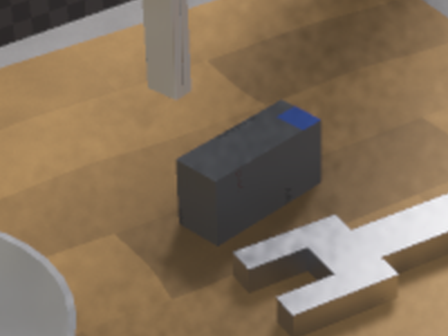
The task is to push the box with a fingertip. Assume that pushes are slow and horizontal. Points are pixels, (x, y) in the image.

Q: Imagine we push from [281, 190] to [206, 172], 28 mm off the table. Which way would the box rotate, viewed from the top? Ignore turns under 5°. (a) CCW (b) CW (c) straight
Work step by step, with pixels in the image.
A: In the image, it goes mostly left.
The center of mass is at [250, 171]. Projected to the push's height, it's at [249, 151].
The push's line passes below the center of mass.
Pushing left, below the center of mass, turns it clockwise.
Answer: b
